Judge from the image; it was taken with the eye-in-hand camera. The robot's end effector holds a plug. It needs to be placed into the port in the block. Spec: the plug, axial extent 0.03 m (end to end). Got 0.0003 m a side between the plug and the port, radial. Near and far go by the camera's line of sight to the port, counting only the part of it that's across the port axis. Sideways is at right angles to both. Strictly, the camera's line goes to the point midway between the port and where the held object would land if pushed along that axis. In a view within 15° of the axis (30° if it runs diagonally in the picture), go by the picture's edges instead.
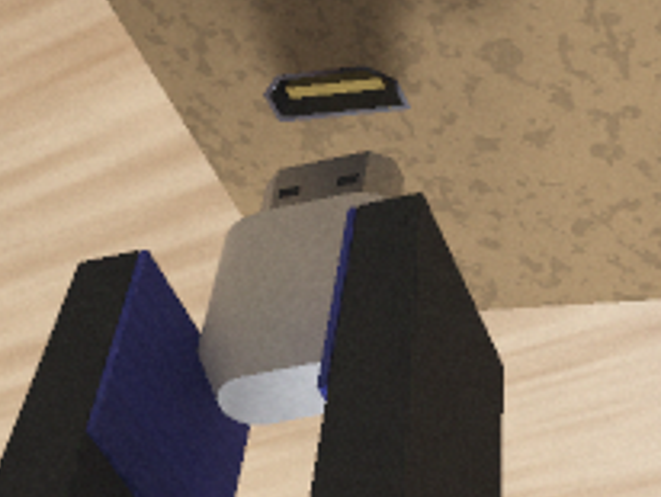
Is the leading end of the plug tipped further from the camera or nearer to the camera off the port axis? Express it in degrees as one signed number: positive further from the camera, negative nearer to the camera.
8.2
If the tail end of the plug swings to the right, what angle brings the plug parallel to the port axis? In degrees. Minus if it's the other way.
-9.6
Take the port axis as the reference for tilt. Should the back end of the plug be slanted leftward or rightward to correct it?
It should be slanted leftward.
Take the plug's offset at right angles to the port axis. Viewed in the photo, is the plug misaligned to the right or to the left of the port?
Right
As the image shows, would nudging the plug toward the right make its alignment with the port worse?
Yes
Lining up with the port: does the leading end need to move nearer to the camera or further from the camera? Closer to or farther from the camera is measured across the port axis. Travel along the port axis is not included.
nearer
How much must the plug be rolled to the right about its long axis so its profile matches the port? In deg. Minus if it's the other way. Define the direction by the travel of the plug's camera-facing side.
-2.5
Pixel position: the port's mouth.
[332, 93]
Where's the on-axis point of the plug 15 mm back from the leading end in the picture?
[312, 277]
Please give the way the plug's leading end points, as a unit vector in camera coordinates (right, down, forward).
[-0.04, -0.65, 0.76]
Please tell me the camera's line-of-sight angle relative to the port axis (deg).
47.0
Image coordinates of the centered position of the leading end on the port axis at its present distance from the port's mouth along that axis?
[307, 142]
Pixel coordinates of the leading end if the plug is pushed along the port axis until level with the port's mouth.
[356, 124]
